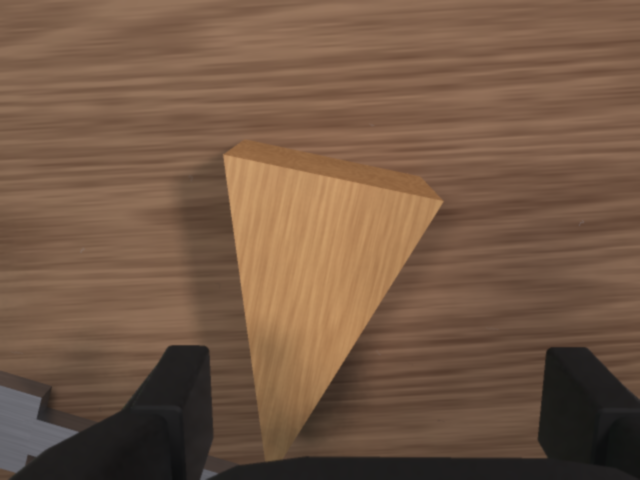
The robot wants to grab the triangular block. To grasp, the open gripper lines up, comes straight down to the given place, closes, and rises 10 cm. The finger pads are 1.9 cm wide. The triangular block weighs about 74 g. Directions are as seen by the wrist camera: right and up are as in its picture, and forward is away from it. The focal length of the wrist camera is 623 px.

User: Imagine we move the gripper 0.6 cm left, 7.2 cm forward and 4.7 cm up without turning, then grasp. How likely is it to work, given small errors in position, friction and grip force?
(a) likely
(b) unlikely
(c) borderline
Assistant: a

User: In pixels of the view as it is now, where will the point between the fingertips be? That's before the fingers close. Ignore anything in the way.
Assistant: [337, 194]

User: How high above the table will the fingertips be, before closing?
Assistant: 0.9 cm

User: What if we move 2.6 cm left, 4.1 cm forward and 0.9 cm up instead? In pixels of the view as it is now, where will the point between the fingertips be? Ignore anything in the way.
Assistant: [268, 323]

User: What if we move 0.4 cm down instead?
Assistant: [375, 415]

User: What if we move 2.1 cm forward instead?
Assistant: [368, 372]

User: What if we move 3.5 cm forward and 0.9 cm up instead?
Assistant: [364, 325]

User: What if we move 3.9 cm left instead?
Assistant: [187, 394]

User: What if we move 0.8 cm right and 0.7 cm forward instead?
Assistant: [411, 386]

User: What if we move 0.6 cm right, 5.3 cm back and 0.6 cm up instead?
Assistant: [465, 449]
